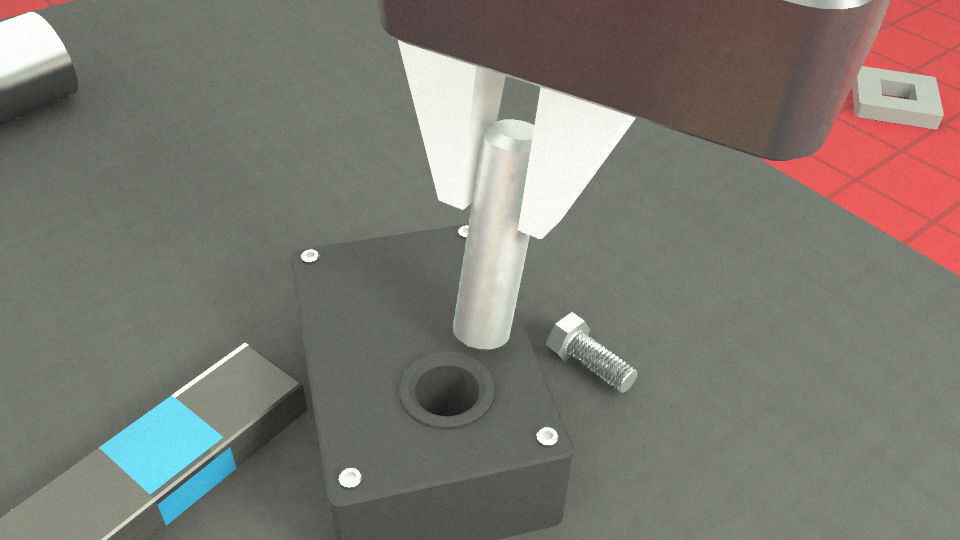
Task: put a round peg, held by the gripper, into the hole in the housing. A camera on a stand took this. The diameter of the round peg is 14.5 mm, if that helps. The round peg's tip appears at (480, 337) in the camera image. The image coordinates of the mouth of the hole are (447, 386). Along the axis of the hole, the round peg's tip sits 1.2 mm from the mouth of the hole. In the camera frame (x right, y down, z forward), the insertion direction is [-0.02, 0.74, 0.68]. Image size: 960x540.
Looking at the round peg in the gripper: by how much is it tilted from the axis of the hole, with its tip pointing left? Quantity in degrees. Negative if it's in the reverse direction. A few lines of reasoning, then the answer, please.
Tip at (480, 337)
50 mm back along its center line: (511, 159)
If it were straight, that would be at (484, 177)
The difference has a component of 28.1 px right
At about 4.59 px/mm, that's 28.1 / 4.59 = 6.1 mm
Its rear end leans asin(6.1 / 50) = 7° that way, so its tip points left
Answer: 7
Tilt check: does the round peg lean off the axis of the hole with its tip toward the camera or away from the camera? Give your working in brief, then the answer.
If it were straight, the round peg would be seen about 43° from end-on
It's seen about 53° from end-on
Its rear end leans 53 - 43 = 10° away from the camera, so its tip points toward the camera
Answer: Toward
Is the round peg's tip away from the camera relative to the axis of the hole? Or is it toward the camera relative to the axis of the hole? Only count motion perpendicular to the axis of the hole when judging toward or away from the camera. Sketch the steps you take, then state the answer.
Tip at (480, 337), hole at (447, 386)
Gap along the axis ≈ 1.2 mm
Pushed straight in, it lands at (480, 340)
Its miss has a component of 46.0 px away from the camera
Scale that way ≈ 3.05 px/mm
Offset = 46.0 / 3.05 = 15.1 mm
Answer: Away
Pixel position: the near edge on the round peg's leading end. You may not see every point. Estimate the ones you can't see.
(480, 350)
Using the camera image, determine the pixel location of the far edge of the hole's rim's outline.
(448, 361)
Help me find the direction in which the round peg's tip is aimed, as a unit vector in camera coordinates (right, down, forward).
[-0.14, 0.83, 0.54]
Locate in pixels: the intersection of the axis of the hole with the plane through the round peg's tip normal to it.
(447, 383)
